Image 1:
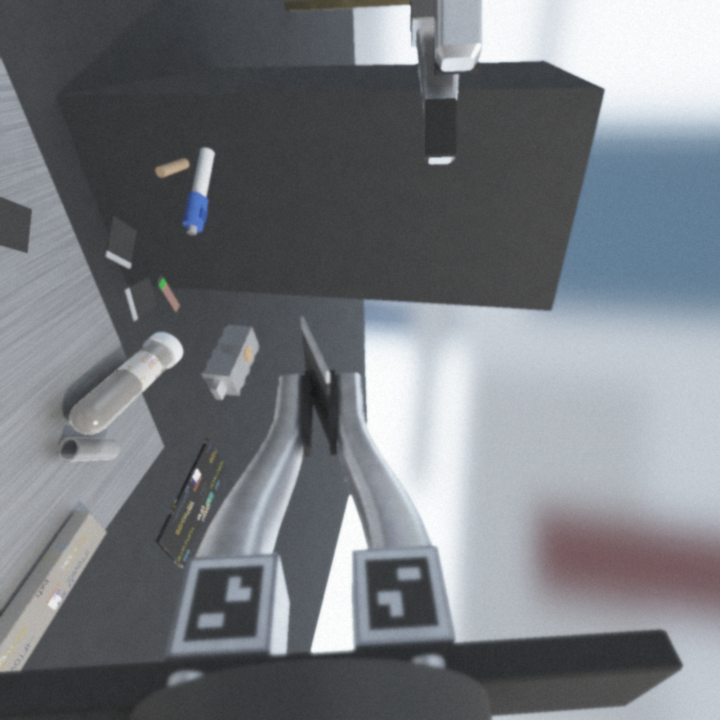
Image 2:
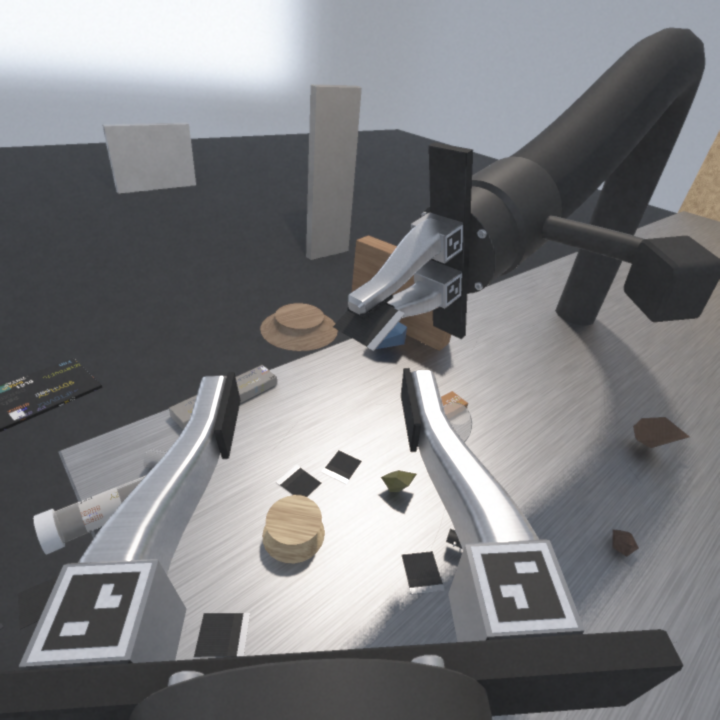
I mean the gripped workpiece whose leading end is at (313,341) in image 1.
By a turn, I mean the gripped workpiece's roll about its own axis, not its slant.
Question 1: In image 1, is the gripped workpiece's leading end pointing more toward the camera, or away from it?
Toward
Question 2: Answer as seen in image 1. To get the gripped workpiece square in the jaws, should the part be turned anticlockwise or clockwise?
Clockwise
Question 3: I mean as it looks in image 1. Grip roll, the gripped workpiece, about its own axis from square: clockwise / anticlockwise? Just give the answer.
Anticlockwise
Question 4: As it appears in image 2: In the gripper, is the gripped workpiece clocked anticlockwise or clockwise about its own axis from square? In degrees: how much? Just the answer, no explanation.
17° anticlockwise
